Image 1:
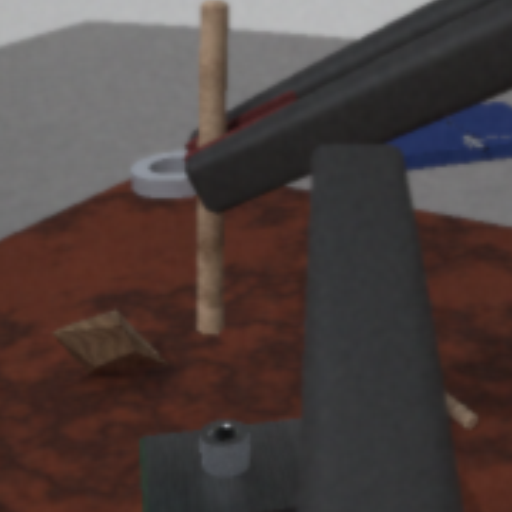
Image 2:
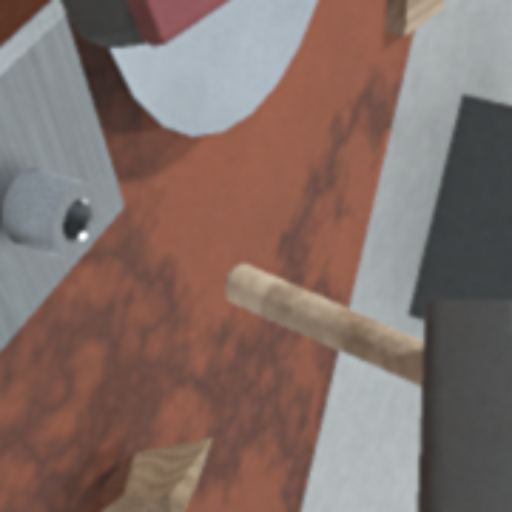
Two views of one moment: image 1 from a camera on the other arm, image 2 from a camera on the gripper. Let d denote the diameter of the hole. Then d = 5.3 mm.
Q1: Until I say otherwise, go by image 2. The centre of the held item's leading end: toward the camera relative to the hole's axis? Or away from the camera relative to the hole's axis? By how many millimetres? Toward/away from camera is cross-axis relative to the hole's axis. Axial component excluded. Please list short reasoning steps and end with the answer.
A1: Image 2: leading end at (232, 280), hole at (77, 221)
Image 1: leading end at (210, 332), hole at (223, 432)
Let g be the gap along the axis, d the offset away from image 2's camera, and s the offset downward in image 2
s ≈ 1.5 mm
In image 2 it looks 19.4 mm out along the axis: 0.83 g + 0.56 d = 19.4
In image 1 it looks -0.8 mm across the axis (right is positive): -0.66 d + 0.75 s = -0.8
Solving: g = 21.4 mm, d = 2.9 mm
=> Away, 2.9 mm
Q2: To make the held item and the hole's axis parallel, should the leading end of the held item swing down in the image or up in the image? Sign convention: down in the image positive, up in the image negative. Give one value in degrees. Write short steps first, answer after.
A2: Leading end at (232, 280)
20 mm back along its center line: (372, 342)
If it were straight, that would be at (378, 324)
The difference has a component of 18.3 px down in the image
At about 8.45 px/mm, that's 18.3 / 8.45 = 2.2 mm
Its tail end leans asin(2.2 / 20) = 6° that way, so its leading end points up in the image
=> 6
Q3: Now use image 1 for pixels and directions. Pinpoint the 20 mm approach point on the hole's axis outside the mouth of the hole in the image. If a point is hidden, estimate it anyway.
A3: (215, 345)
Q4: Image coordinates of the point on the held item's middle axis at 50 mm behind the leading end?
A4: (213, 77)
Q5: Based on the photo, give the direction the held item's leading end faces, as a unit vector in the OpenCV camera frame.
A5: [-0.04, 0.93, 0.38]
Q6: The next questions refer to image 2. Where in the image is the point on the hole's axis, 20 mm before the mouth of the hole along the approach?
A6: (215, 262)
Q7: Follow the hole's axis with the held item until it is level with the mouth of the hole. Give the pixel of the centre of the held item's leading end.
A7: (87, 236)
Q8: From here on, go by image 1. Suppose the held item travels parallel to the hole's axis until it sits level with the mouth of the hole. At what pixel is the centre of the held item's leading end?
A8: (219, 424)
